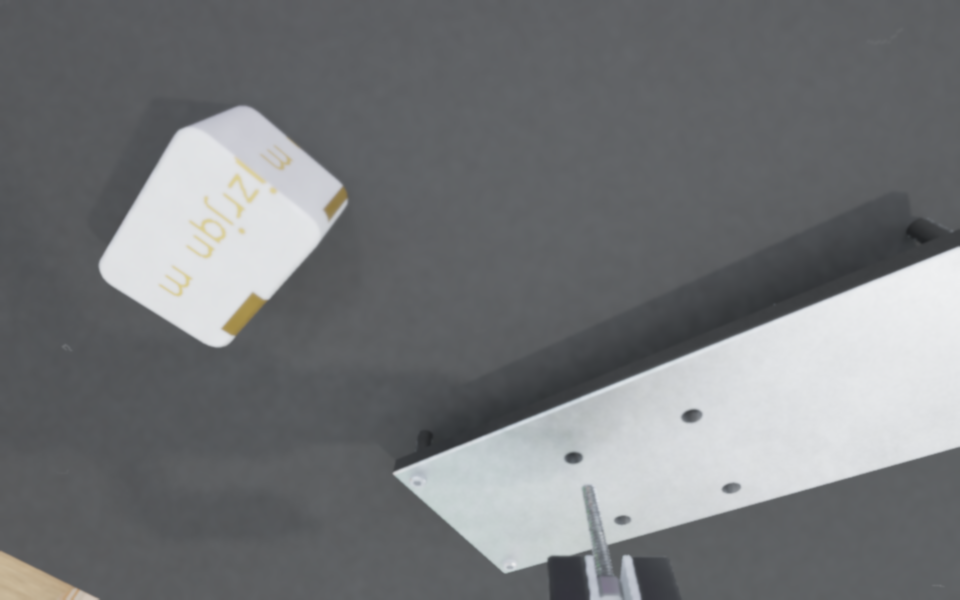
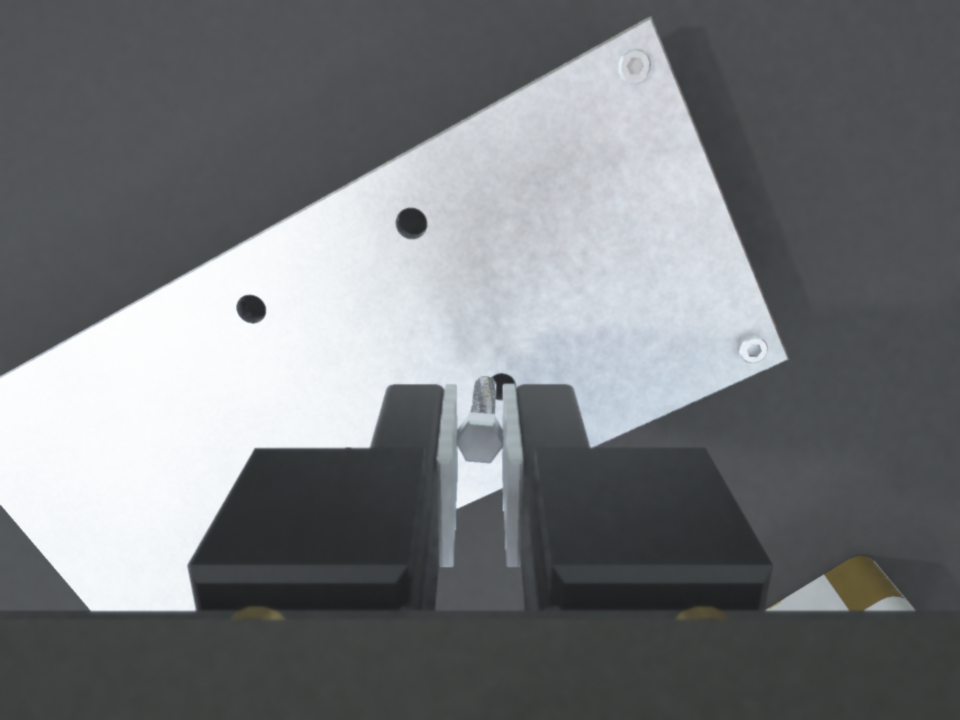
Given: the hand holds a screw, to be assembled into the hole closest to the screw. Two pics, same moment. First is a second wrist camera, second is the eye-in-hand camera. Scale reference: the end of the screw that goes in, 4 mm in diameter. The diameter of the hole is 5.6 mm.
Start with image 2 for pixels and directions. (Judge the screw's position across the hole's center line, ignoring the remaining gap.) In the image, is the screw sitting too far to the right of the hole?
No
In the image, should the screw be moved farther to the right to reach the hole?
Yes
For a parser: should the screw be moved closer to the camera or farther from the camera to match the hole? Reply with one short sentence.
It should be moved farther from the camera.
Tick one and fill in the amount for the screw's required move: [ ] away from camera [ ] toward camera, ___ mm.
Away from camera, 3.1 mm
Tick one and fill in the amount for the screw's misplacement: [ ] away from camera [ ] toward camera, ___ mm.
Toward camera, 3.1 mm
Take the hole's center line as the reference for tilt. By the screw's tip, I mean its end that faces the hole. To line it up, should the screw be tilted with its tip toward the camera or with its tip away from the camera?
Tilt it 5° with its tip toward the camera.
